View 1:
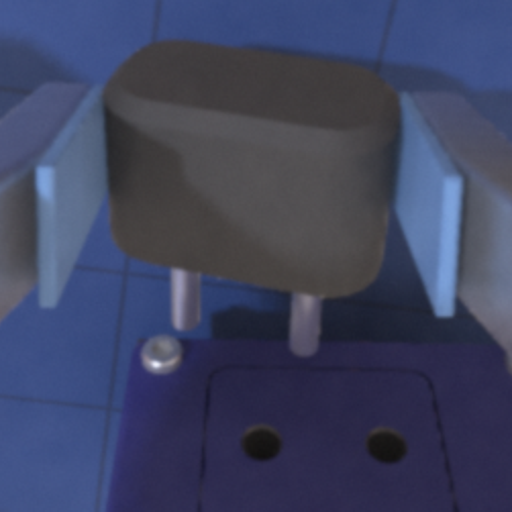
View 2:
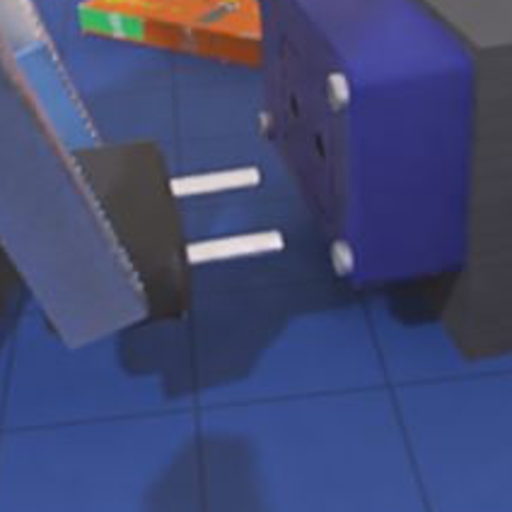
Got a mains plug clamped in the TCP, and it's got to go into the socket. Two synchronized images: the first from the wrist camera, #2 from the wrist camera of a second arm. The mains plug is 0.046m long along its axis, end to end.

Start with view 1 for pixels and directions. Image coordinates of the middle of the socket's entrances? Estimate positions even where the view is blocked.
[324, 443]

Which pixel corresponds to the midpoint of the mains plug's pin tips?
[243, 334]

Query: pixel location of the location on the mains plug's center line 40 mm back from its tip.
[250, 121]

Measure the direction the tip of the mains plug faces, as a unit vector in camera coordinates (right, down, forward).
[-0.03, 0.88, 0.47]

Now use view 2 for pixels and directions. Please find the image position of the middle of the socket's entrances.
[306, 127]

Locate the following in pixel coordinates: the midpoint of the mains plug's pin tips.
[269, 208]

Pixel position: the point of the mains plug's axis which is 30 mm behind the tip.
[120, 232]

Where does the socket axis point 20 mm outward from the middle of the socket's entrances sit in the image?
[212, 143]

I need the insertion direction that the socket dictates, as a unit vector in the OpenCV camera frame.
[0.97, -0.17, 0.19]

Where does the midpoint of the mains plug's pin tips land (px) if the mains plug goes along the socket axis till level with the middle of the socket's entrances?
[325, 198]

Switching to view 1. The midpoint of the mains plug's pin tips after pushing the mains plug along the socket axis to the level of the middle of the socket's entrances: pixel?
[243, 388]

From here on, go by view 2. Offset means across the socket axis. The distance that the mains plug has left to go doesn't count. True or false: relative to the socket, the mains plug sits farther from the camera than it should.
False

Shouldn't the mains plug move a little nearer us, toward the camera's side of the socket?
No

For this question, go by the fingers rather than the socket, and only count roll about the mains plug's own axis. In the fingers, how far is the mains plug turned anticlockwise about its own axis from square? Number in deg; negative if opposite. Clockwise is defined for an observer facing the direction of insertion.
-13

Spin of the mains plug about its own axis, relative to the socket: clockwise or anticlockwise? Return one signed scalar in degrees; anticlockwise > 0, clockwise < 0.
-13

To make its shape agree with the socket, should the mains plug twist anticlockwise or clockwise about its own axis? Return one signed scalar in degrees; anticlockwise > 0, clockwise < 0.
13

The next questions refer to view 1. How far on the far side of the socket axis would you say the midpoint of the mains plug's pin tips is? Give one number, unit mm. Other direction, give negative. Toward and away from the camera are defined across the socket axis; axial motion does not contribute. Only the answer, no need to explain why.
9.5

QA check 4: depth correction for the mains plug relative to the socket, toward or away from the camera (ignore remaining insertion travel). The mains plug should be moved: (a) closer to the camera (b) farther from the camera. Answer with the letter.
a
